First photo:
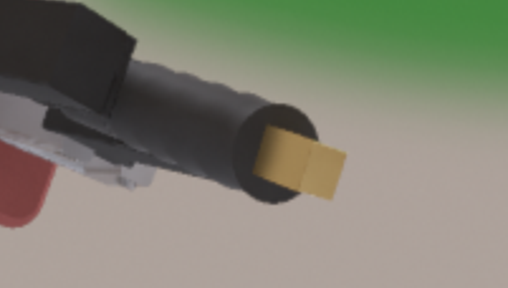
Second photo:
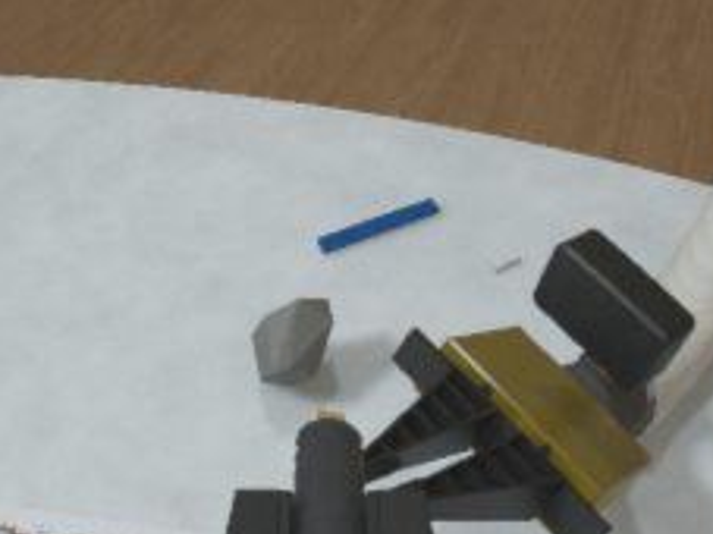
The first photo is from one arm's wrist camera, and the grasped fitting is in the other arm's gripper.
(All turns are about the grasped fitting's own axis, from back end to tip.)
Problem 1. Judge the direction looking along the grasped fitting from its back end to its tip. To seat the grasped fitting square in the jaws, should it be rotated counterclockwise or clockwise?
Counterclockwise
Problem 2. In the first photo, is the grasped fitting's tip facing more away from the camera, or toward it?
Toward
